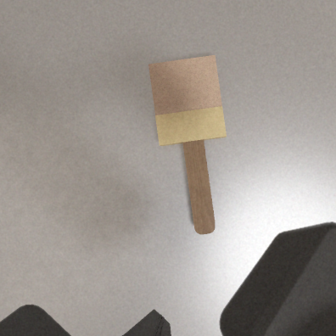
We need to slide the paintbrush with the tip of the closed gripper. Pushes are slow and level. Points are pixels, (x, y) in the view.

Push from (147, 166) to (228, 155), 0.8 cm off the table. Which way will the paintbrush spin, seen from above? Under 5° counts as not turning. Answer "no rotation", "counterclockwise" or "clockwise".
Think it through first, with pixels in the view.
In the view, it goes mostly right.
The center of mass is at (191, 129).
The push's line passes below the center of mass.
Pushing right, below the center of mass, turns it counterclockwise.
Answer: counterclockwise
